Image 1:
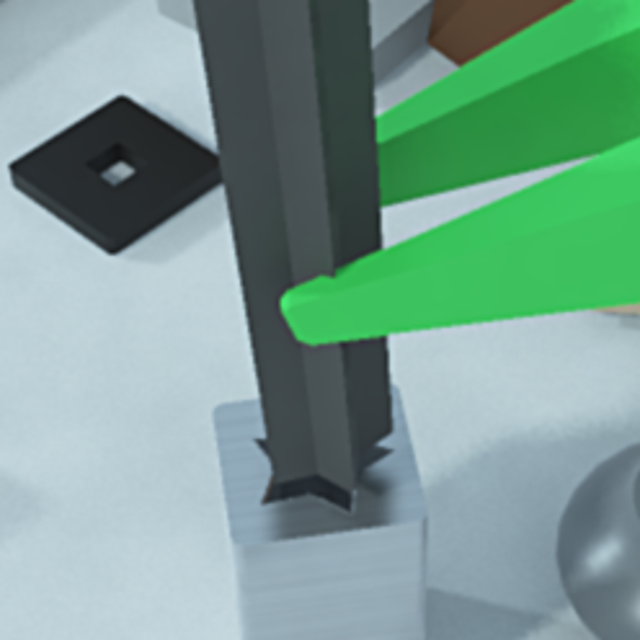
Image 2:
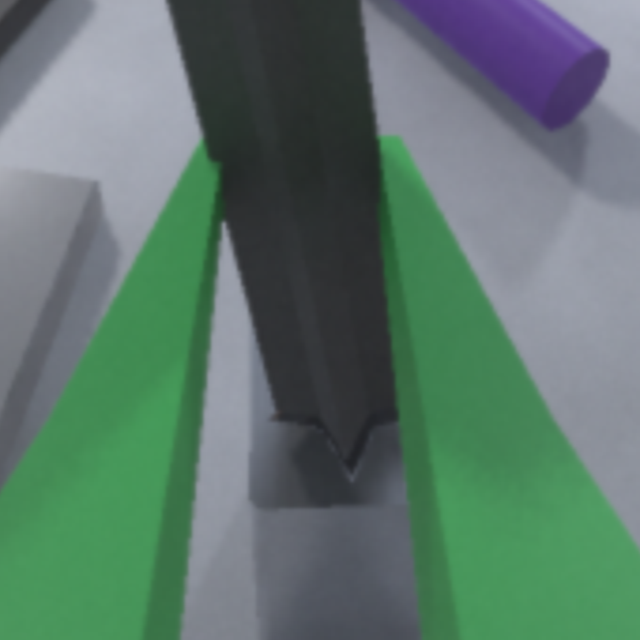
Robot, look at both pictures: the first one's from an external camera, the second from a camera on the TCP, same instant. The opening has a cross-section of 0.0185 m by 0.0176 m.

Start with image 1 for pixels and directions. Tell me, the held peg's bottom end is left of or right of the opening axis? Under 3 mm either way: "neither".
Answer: neither

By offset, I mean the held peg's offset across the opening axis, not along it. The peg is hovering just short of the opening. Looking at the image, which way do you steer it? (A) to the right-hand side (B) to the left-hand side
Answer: B

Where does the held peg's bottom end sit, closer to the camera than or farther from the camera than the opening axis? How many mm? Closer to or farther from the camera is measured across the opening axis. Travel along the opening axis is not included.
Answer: closer, 0.4 mm

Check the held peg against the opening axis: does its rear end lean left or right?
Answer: left

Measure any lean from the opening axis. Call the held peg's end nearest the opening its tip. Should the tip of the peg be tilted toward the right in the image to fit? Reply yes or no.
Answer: no

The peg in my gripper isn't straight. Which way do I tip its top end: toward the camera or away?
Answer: Away from the camera.

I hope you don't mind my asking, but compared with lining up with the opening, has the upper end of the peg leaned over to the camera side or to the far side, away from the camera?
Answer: Camera side

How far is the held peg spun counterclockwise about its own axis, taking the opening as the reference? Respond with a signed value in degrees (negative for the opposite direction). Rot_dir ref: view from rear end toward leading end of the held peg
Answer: -2

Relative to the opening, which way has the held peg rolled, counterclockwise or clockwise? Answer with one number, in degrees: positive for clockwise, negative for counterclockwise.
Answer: +2

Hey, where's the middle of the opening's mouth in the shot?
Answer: (317, 460)

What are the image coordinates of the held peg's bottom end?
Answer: (325, 441)

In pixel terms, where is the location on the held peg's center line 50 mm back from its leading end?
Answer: (296, 194)

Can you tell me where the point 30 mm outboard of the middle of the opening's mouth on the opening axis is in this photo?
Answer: (309, 302)

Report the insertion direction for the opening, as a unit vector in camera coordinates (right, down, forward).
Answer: [-0.01, 0.63, 0.78]

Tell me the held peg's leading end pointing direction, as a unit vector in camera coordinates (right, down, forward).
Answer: [0.02, 0.52, 0.86]

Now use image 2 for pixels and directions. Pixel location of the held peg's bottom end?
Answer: (343, 382)

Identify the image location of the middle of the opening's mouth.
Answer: (346, 390)

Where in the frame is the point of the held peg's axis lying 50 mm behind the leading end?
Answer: (288, 100)

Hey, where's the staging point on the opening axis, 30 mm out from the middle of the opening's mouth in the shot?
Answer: (353, 253)

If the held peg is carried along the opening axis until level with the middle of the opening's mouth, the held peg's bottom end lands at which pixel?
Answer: (342, 399)

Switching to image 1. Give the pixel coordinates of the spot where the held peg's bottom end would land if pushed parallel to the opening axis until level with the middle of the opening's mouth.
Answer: (326, 462)
